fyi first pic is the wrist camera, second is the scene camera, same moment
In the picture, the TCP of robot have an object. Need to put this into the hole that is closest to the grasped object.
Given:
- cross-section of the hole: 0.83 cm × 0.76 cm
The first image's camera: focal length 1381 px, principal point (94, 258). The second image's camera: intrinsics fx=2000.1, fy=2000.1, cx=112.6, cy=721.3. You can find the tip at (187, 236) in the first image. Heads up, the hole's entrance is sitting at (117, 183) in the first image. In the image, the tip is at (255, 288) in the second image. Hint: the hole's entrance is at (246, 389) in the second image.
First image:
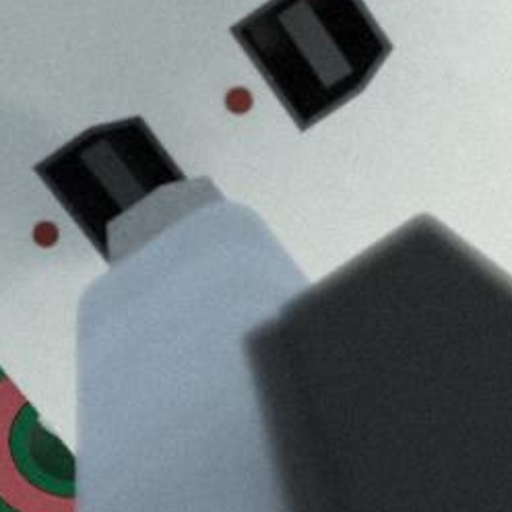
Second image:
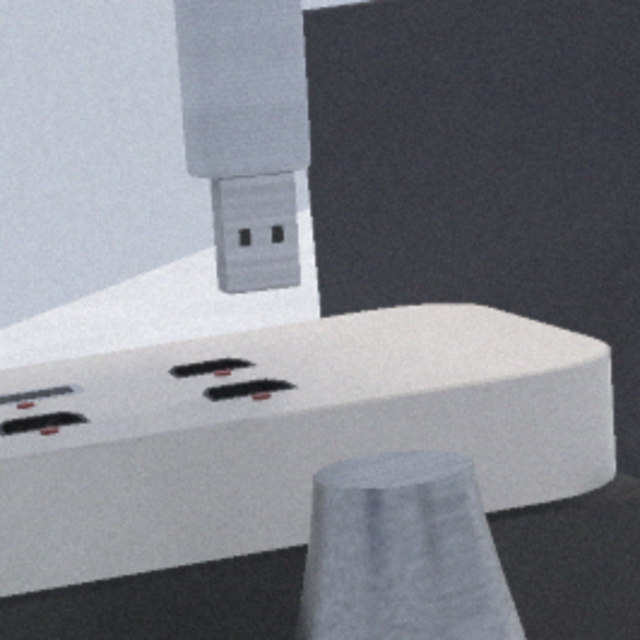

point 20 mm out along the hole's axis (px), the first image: (116, 288)
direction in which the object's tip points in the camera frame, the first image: [-0.01, -0.39, 0.92]
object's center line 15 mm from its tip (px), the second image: (246, 142)
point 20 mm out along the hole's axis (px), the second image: (225, 197)
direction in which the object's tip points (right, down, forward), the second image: [0.09, 0.95, 0.31]
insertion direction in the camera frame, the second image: [0.13, 0.94, 0.33]
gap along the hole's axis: 9.9 mm
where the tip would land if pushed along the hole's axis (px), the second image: (265, 379)
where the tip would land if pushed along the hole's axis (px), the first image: (181, 188)
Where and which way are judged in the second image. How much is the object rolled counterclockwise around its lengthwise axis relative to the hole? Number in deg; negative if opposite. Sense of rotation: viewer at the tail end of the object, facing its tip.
1
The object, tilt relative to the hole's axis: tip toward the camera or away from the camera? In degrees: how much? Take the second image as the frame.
1° toward
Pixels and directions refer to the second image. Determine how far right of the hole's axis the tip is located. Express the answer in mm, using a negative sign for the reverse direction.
2.2
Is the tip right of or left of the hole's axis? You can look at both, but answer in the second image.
right
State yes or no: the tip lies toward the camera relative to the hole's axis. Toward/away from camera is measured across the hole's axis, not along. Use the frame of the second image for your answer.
no
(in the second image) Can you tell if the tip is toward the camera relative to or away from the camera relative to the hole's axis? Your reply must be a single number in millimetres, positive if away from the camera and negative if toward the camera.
4.1
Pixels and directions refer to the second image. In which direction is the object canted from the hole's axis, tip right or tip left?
left
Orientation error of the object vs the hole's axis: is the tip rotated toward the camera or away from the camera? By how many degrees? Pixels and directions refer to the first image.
2° toward
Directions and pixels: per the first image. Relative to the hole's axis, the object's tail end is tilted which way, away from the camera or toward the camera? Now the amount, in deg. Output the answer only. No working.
2° away
